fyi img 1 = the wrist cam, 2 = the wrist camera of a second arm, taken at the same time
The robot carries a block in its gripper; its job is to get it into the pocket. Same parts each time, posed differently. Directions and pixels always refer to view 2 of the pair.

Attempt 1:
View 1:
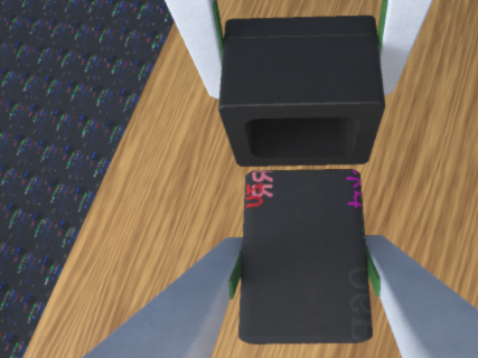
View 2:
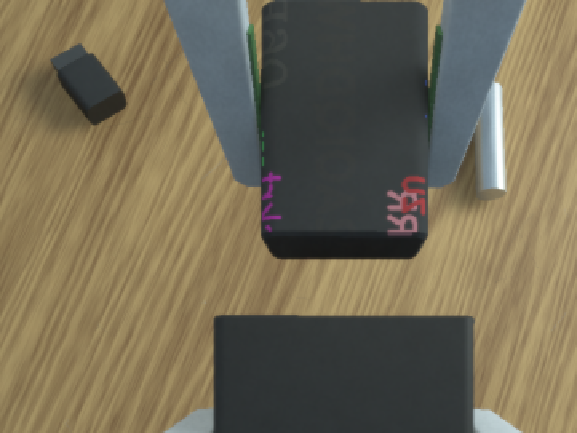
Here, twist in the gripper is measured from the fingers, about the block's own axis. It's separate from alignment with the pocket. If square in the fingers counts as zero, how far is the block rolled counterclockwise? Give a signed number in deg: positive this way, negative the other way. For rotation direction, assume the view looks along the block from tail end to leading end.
0.0

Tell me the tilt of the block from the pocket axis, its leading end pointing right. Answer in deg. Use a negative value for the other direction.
0.0

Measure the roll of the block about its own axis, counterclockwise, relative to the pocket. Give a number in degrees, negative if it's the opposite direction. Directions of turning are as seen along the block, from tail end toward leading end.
0.0

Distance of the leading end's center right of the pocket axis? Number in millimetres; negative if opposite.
0.0

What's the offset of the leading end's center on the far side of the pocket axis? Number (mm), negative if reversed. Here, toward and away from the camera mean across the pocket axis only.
0.0
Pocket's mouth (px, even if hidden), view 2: (343, 325)
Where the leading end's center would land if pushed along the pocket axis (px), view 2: (343, 325)

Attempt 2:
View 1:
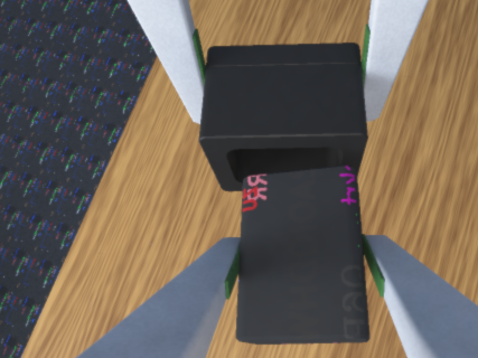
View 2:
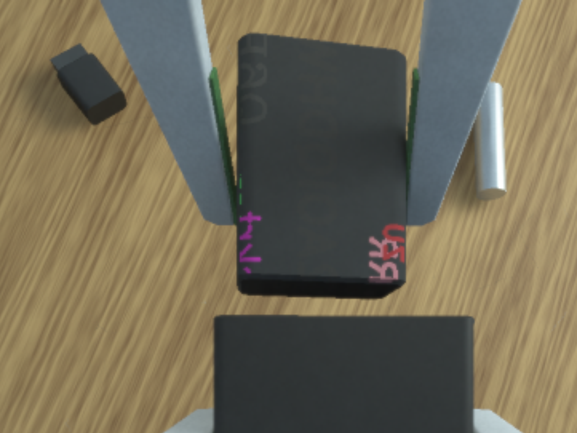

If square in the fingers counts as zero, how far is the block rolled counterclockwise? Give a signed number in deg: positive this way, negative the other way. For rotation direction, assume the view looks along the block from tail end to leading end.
10.4

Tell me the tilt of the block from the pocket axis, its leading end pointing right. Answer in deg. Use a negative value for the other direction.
0.0

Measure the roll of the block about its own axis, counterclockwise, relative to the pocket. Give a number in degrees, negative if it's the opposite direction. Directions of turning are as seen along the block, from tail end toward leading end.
10.4

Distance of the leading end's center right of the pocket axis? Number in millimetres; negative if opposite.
-5.8

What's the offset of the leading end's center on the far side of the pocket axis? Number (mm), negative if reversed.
-1.9
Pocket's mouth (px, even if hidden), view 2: (343, 325)
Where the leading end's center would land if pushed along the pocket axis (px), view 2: (318, 324)

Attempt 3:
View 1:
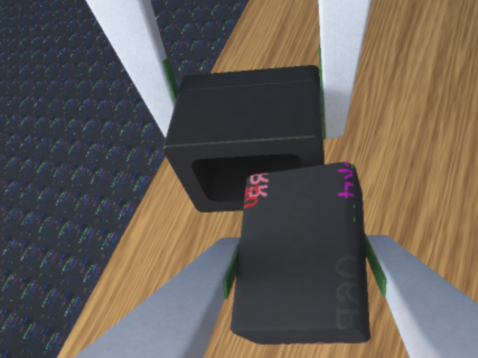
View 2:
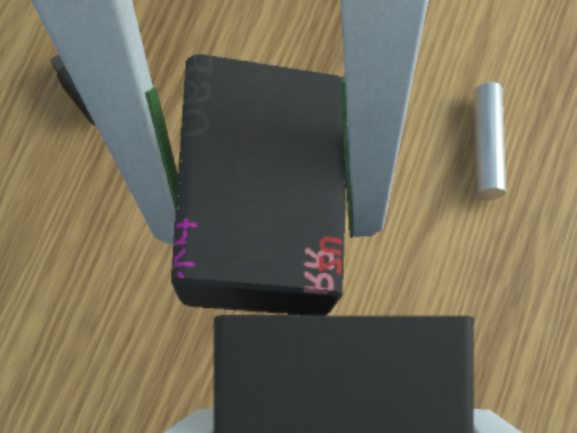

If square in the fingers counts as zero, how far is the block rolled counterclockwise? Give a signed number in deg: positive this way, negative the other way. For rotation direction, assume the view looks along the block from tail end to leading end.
15.2

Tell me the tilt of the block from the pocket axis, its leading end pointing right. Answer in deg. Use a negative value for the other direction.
-2.2

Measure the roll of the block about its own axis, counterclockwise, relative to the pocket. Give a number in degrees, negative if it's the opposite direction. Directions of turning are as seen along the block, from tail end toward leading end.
10.5

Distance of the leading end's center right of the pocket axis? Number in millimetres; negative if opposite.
-19.4

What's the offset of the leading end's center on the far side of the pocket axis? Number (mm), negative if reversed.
-0.3
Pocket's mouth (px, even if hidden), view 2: (343, 325)
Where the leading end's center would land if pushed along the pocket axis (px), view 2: (257, 324)

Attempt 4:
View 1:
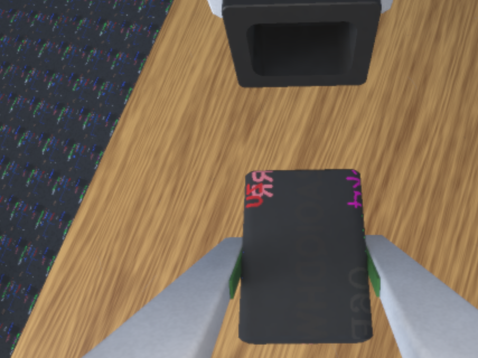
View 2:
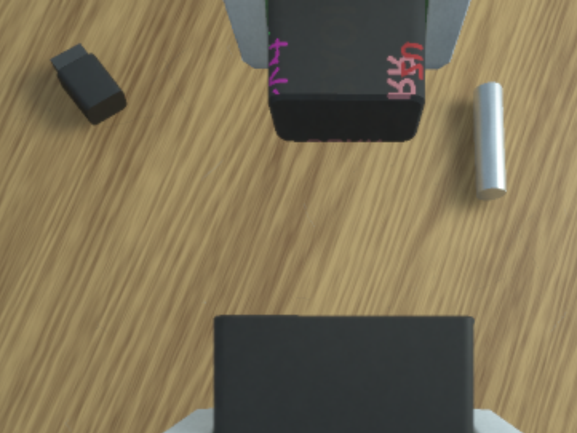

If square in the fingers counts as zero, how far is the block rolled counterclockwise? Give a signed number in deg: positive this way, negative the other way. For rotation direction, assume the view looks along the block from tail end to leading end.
0.0

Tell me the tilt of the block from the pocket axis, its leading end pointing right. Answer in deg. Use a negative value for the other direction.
0.0

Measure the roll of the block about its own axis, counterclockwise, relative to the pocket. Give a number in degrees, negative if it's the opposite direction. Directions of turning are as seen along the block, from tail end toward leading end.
0.0

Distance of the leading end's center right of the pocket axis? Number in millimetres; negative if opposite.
0.4

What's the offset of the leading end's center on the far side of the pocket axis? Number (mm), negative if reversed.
7.2
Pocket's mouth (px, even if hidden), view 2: (343, 325)
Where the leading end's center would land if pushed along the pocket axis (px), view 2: (345, 329)

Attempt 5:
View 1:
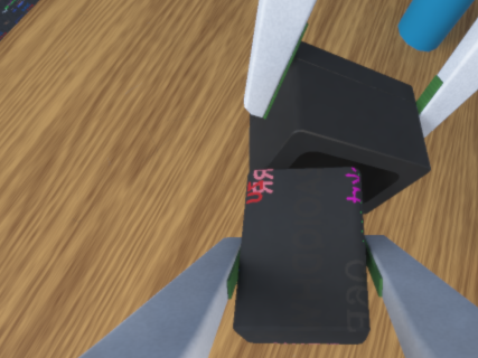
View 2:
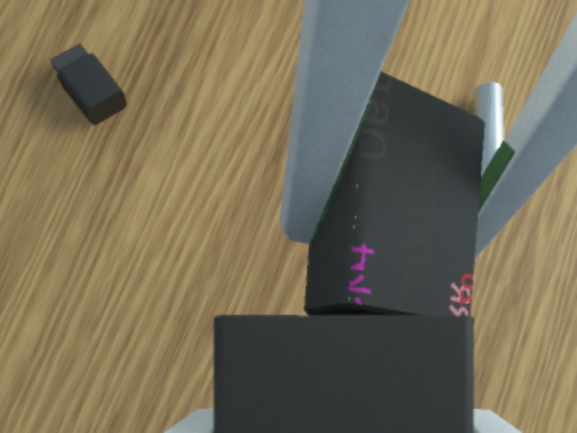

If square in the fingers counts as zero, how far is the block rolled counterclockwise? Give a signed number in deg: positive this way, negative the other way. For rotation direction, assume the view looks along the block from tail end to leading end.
3.7

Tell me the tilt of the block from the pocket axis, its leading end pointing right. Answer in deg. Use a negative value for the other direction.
-4.3

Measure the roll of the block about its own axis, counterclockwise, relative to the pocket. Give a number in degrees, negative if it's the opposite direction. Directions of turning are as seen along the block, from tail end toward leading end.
32.2

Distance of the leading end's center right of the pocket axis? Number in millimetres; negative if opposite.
10.0

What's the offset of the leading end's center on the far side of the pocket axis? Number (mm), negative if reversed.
5.0
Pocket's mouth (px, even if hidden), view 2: (343, 325)
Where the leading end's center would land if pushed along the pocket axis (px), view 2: (387, 328)

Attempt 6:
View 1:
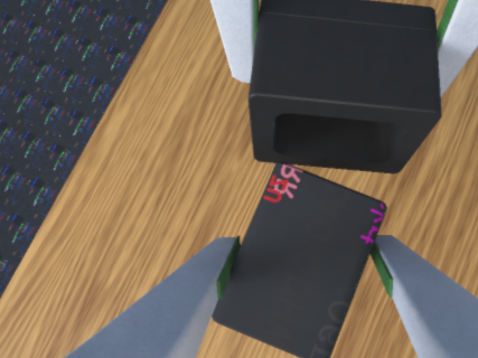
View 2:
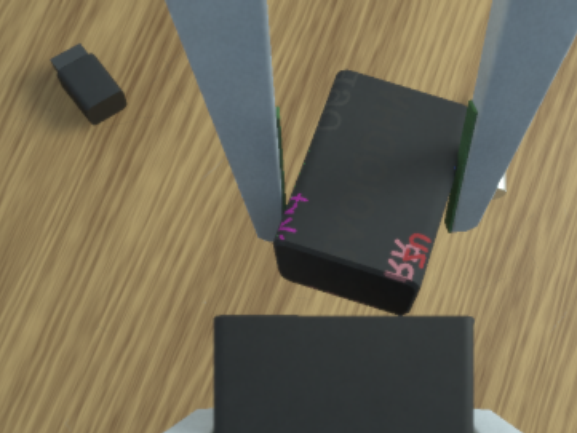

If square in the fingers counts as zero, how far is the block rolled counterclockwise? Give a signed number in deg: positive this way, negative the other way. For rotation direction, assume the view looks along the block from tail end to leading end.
-1.9

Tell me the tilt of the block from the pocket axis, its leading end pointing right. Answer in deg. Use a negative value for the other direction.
-17.5

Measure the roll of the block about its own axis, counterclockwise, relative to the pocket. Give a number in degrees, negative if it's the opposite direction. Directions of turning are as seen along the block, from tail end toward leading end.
0.2

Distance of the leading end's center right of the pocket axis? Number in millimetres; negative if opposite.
-0.1

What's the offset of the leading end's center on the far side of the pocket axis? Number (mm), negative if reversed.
9.5
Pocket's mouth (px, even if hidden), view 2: (343, 325)
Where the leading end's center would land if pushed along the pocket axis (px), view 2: (343, 330)
